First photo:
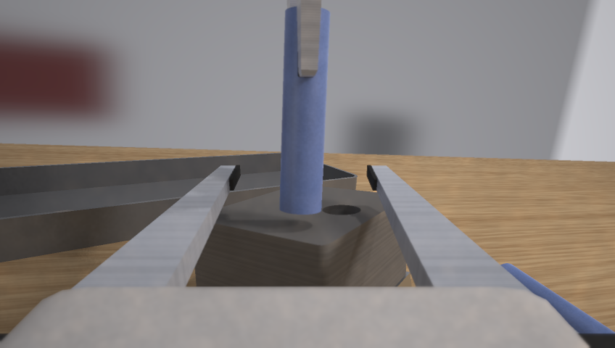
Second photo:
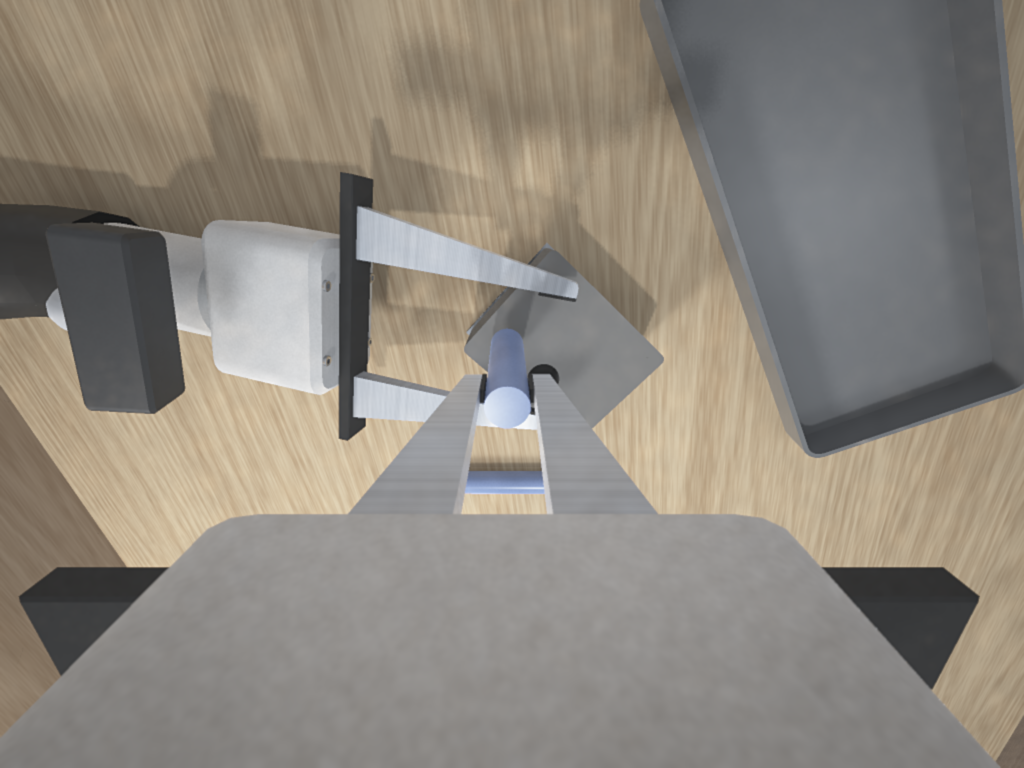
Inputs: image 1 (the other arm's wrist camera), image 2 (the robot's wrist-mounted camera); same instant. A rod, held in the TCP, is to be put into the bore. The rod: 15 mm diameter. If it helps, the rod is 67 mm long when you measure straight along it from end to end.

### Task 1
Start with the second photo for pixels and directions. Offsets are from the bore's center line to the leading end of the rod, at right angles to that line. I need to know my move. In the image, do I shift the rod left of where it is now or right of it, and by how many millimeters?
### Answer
Right of it, 15.4 mm
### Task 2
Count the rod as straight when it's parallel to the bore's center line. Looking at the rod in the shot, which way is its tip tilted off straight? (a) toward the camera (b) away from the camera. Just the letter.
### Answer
a
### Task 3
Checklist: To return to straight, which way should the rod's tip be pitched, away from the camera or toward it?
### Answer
The tip should be pitched 4° away from the camera.
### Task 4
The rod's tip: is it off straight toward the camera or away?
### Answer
Toward, by 4°.
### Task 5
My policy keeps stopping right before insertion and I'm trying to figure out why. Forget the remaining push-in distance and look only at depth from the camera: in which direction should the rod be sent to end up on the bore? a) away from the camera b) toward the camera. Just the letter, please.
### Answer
a
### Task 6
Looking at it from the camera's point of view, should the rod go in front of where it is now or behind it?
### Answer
behind
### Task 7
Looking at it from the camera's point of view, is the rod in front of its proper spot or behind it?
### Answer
front
